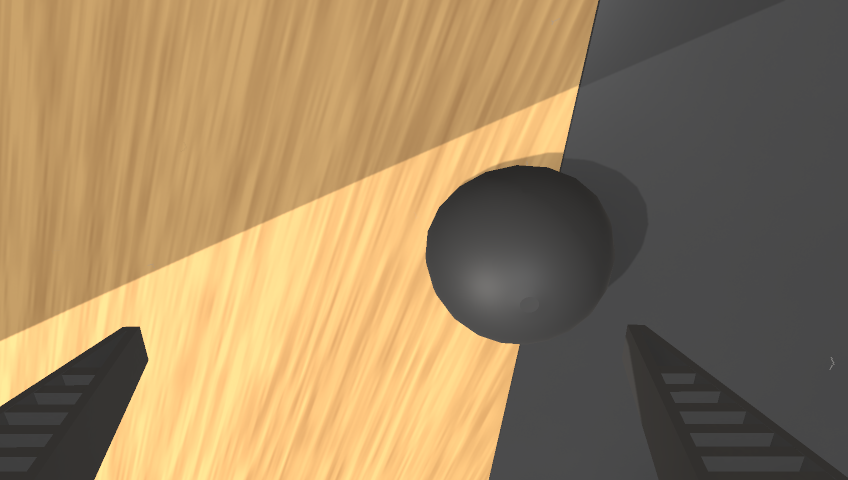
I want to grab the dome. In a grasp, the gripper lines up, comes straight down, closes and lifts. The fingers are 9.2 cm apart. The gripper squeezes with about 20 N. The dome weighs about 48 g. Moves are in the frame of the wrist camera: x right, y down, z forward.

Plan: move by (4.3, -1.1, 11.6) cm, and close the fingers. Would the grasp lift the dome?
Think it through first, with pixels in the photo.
Open fingertips: (393, 264) and (653, 263)
Their height above the table: 0.7 cm
Way in: clear.
The fingers overlap it by 2.6 cm from their tips.
Width at the pads: 6.5 cm
Once gripped, the pads press on it about 15° from head-on.
Weight: about 48 g
Center of mass: (522, 269), 0.1 cm horizontally from the middle of where it's gripped
The pads can hold that.
Answer: Yes.
